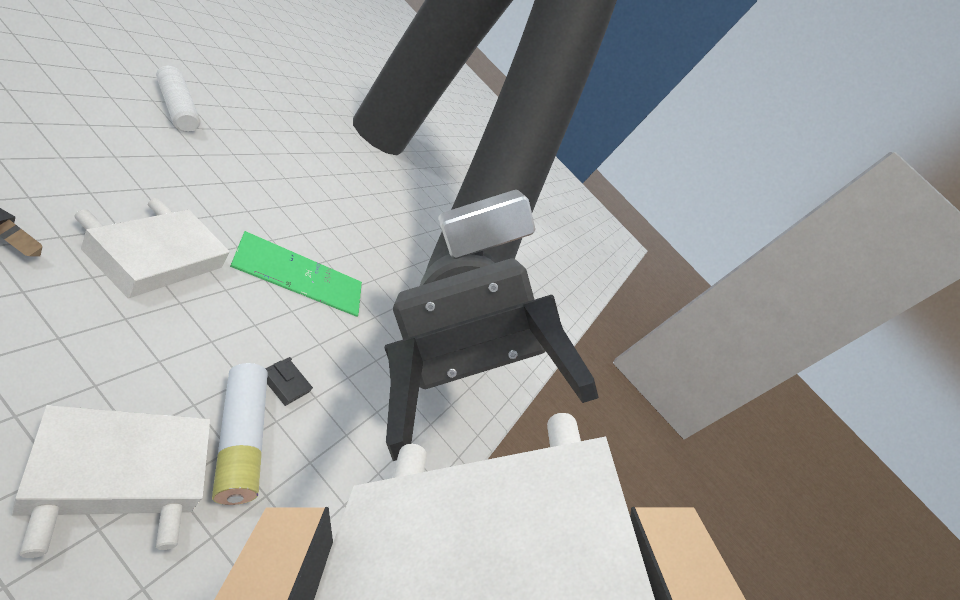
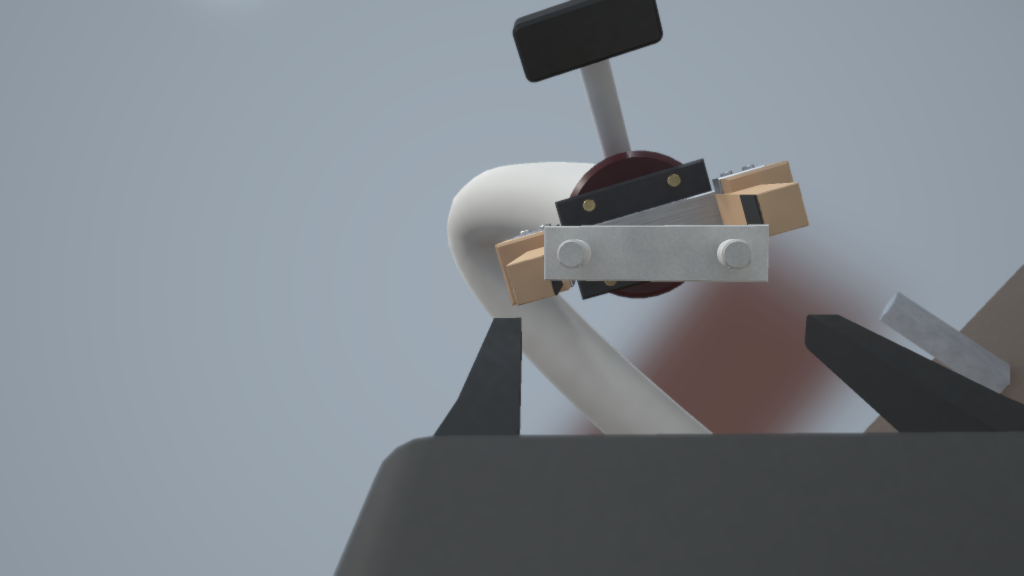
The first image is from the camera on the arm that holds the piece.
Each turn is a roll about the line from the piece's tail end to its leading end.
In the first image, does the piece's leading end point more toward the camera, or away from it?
Away
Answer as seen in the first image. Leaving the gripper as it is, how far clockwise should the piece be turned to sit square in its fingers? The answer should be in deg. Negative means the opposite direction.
+16
